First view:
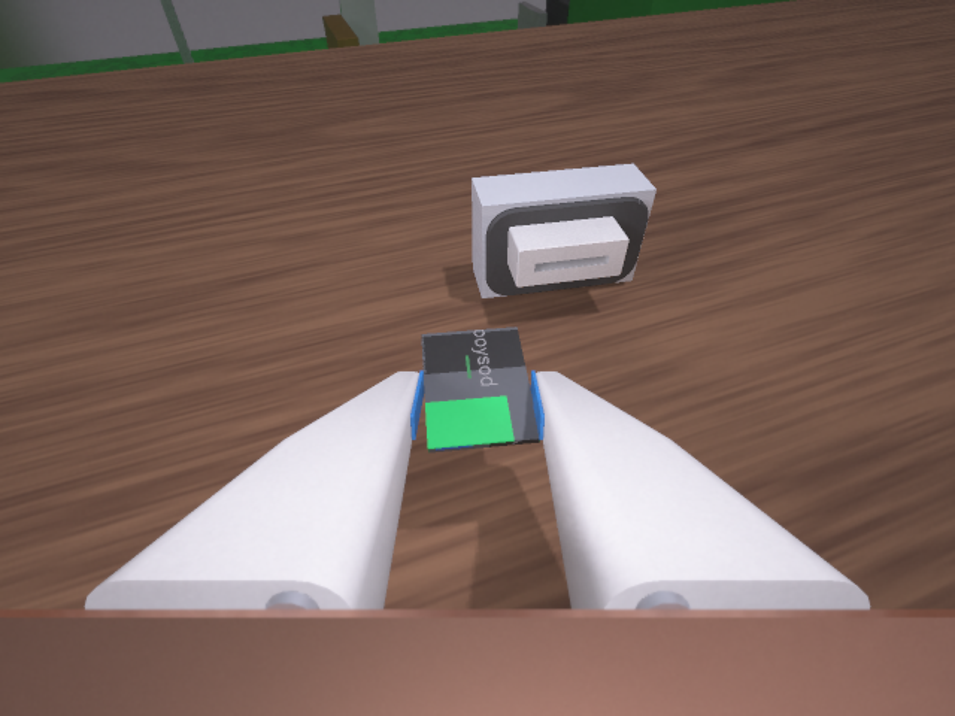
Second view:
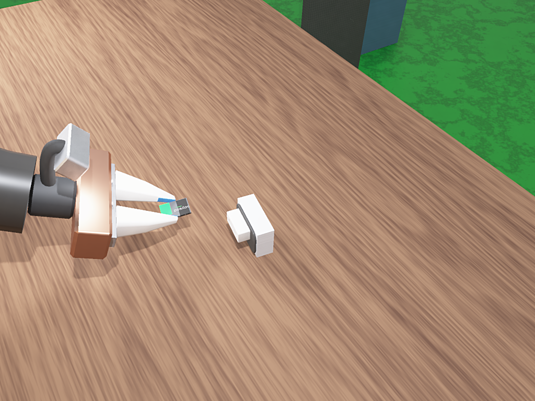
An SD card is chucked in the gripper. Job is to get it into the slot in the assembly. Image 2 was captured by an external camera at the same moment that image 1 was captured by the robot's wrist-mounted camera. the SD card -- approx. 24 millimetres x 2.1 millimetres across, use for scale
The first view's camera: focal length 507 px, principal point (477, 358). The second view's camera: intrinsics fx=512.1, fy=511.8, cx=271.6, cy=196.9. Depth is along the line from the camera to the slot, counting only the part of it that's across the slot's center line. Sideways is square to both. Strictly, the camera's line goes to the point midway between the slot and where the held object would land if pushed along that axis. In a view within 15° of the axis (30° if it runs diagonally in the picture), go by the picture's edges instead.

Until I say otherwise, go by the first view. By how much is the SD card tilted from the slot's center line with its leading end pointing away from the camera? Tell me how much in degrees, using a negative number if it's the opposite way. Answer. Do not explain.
-4
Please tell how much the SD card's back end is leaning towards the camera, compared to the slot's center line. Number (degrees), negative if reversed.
-4
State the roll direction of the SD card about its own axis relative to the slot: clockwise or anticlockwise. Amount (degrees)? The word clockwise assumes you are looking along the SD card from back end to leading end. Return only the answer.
0°
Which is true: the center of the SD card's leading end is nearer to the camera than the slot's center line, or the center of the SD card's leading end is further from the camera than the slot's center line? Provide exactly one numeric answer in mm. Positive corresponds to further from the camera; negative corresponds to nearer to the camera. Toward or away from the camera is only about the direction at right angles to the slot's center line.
-23.9
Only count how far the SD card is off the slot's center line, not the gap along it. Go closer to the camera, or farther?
Farther.
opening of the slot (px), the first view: (572, 263)
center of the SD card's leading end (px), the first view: (469, 332)
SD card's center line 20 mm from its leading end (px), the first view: (478, 398)
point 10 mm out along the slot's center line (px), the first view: (582, 282)
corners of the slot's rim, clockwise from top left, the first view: (535, 263), (609, 255), (608, 263), (534, 272)
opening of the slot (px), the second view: (232, 227)
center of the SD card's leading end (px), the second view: (189, 205)
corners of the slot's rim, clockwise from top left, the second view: (228, 218), (236, 234), (236, 236), (228, 220)
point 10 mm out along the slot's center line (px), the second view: (224, 229)
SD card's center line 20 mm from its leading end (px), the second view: (171, 210)
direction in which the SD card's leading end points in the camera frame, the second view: [0.94, -0.28, 0.18]
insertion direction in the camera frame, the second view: [0.92, -0.26, 0.30]
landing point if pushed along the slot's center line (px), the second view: (220, 196)
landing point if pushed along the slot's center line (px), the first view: (448, 249)
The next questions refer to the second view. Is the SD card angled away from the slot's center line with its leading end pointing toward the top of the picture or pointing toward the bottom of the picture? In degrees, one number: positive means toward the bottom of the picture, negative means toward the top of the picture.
-1
